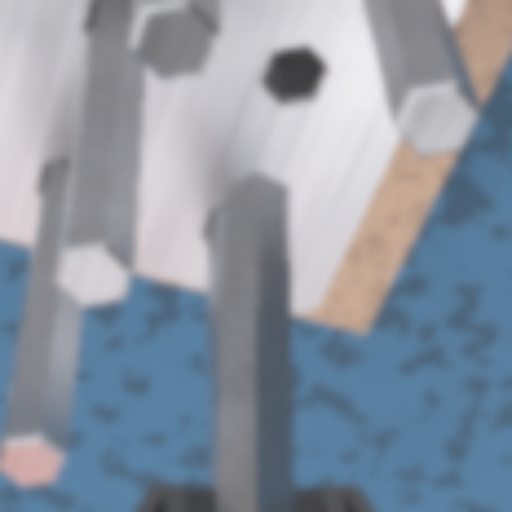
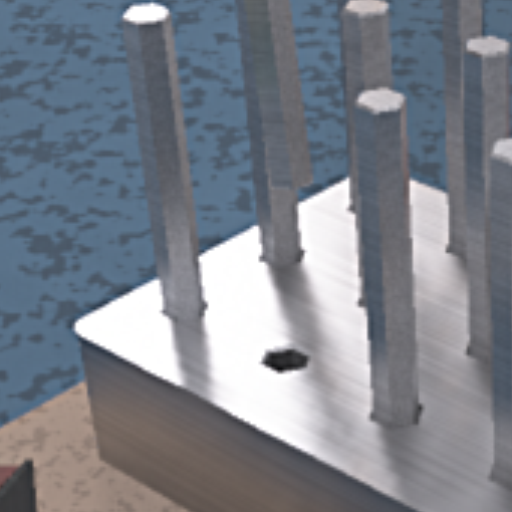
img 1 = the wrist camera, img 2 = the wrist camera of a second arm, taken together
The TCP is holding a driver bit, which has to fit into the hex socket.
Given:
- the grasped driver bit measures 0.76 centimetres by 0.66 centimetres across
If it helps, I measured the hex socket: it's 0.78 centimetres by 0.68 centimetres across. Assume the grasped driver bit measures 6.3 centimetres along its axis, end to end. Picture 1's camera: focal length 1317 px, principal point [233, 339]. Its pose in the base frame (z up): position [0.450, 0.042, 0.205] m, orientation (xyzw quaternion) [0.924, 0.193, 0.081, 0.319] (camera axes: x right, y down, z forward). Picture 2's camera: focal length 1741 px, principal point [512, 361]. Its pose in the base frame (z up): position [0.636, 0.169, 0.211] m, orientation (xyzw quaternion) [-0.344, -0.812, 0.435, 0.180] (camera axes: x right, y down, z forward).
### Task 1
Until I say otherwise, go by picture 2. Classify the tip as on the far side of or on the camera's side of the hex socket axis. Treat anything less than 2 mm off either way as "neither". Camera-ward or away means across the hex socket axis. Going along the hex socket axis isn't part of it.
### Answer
far side
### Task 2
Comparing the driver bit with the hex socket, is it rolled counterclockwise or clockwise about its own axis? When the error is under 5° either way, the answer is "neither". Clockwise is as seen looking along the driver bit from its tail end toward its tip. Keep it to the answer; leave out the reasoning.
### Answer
counterclockwise
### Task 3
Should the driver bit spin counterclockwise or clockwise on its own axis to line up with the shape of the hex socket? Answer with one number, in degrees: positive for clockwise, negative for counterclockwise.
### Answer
19
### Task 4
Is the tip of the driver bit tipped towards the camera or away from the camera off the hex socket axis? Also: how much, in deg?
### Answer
4° towards
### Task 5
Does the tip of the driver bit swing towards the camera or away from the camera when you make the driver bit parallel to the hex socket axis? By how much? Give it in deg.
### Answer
4° away
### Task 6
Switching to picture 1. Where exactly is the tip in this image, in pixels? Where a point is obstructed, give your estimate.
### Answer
[258, 197]
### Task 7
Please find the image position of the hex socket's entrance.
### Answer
[295, 76]
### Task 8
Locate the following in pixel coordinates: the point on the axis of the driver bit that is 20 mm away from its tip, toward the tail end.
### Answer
[257, 320]
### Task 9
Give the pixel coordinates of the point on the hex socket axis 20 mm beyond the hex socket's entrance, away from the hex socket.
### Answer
[306, 157]
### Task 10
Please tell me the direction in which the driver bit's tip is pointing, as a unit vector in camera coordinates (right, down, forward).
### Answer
[0.02, -0.68, 0.73]
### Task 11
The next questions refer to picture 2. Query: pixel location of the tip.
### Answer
[291, 182]
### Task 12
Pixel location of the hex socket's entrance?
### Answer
[285, 358]
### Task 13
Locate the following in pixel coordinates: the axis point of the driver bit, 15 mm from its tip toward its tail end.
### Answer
[279, 92]
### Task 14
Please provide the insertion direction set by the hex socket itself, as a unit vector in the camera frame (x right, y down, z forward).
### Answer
[0.01, 0.83, 0.56]
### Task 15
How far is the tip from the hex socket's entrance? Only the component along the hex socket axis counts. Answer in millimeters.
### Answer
29.7 mm
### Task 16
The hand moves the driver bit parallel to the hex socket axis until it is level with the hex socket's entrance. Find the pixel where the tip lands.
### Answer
[305, 340]
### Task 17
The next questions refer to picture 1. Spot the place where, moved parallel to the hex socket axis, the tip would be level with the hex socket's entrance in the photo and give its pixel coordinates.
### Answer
[248, 71]
